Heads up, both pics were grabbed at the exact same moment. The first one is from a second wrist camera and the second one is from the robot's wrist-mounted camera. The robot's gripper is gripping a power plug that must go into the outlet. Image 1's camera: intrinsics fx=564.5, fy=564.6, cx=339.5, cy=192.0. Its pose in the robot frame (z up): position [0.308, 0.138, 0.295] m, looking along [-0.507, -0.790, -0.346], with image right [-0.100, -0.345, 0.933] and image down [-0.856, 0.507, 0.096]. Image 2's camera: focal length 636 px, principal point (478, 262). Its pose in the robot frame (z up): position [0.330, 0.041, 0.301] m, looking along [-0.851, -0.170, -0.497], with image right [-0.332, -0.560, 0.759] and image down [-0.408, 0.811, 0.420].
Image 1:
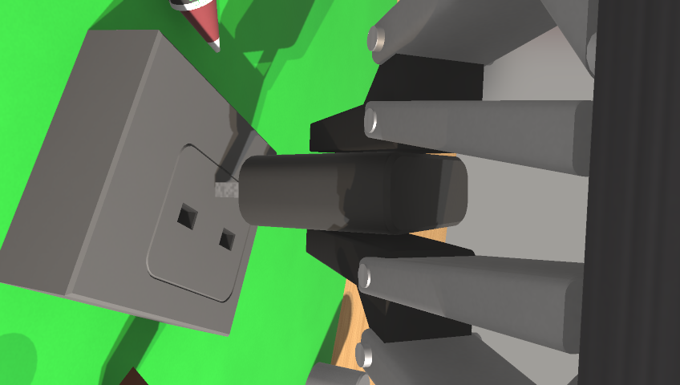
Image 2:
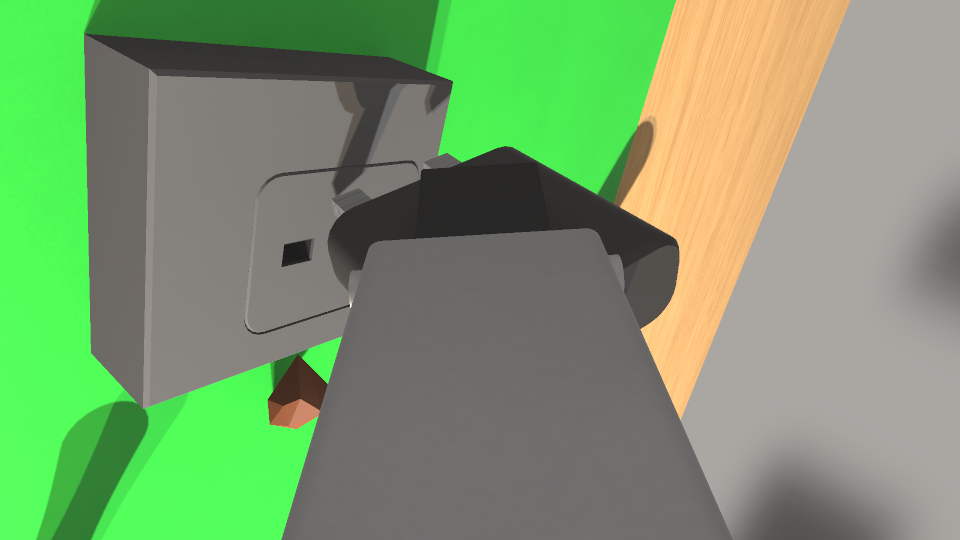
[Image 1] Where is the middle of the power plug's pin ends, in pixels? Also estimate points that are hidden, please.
(249, 189)

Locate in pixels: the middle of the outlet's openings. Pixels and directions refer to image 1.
(208, 228)

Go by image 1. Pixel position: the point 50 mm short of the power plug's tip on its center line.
(398, 191)

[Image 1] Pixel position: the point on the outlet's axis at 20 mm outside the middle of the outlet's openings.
(272, 237)

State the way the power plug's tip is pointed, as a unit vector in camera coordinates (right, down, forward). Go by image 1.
[-0.83, -0.02, 0.56]

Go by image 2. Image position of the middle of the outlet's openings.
(339, 243)

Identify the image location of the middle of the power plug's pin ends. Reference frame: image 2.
(391, 182)

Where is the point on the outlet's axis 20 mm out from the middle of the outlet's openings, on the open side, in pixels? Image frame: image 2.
(403, 283)

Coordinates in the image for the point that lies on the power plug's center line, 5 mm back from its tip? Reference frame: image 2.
(403, 191)

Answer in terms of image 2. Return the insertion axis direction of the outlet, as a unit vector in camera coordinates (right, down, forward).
[-0.76, -0.42, 0.50]

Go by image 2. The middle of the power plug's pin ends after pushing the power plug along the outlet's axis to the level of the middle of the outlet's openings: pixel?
(377, 174)

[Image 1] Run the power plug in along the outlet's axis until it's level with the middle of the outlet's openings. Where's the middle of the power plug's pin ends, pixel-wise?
(235, 187)

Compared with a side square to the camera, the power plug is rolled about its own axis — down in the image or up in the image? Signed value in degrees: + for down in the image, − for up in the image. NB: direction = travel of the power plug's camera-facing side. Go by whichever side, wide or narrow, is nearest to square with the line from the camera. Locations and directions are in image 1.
1

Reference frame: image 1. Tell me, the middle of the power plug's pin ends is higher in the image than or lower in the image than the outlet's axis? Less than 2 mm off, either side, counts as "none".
higher

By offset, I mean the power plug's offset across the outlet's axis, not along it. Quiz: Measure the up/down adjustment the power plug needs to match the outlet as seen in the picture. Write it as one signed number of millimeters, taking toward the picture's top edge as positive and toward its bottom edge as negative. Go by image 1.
-12.7 mm

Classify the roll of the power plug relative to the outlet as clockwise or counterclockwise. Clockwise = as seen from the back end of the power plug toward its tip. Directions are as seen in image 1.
counterclockwise

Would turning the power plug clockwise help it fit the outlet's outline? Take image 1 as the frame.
Yes.

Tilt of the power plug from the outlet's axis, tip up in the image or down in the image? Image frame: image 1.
down

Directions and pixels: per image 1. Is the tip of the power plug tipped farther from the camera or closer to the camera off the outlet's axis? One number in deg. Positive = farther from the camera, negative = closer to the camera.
14

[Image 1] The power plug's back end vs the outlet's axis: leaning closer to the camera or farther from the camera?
closer

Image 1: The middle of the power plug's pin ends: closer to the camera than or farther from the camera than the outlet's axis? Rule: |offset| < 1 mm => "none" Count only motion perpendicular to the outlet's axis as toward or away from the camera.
farther

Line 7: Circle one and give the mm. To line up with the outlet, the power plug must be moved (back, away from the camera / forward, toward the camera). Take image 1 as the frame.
Forward, toward the camera, 11.5 mm

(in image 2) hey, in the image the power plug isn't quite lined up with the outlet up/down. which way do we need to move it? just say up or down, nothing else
down
